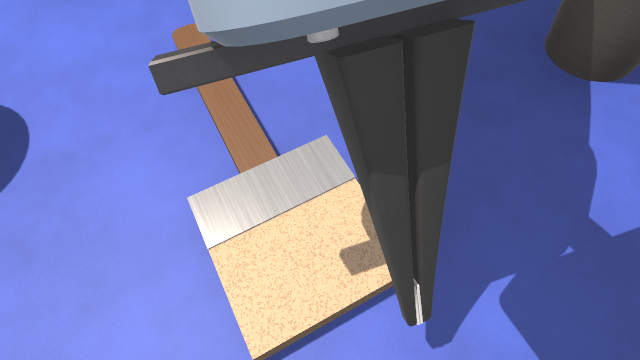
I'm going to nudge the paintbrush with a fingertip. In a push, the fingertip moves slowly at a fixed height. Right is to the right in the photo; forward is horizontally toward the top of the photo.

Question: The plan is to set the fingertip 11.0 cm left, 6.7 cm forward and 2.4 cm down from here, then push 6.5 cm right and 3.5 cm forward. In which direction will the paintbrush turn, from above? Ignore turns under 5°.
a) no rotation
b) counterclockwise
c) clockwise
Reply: c
